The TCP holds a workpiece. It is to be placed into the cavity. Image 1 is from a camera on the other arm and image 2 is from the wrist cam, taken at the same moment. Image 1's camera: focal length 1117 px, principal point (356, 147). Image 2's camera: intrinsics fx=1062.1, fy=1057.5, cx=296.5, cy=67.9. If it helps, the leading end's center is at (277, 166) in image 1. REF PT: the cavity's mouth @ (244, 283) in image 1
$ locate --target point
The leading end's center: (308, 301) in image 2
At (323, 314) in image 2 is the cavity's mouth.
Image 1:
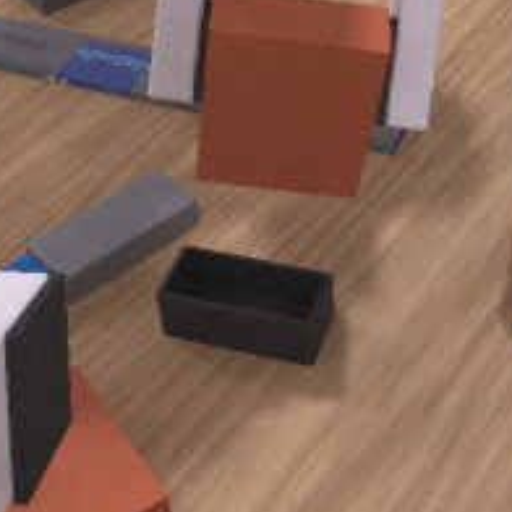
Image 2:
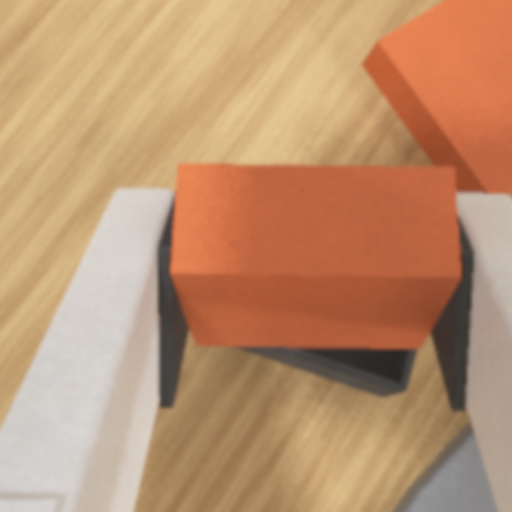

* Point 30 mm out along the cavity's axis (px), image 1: (233, 176)
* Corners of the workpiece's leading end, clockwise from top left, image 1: (201, 134), (356, 153), (355, 199), (194, 181)
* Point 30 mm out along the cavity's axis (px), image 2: (367, 286)
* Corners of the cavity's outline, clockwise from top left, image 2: (246, 247), (420, 307), (400, 383), (222, 322)
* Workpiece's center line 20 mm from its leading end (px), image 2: (312, 262)
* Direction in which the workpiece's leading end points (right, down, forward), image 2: [-0.01, 0.45, 0.90]
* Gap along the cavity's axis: 30 mm
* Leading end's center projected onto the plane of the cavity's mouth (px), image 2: (272, 328)
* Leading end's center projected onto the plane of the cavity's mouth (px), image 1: (285, 274)
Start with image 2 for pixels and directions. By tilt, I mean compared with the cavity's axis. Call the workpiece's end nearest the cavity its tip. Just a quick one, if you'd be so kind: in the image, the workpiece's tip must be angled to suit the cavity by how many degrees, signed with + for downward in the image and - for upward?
-5°
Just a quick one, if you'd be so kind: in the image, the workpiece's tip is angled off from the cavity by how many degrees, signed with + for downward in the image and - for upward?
+5°
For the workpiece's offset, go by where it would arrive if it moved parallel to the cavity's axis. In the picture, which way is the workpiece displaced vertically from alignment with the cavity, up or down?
Down
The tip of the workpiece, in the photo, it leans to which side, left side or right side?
right
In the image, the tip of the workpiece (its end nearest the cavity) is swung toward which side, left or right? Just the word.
right
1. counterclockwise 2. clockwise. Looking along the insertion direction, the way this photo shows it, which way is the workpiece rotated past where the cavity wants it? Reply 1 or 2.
1
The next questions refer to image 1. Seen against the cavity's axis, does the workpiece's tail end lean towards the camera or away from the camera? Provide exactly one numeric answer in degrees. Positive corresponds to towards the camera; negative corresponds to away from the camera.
7
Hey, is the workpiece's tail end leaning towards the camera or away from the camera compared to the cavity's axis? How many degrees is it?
7 degrees towards
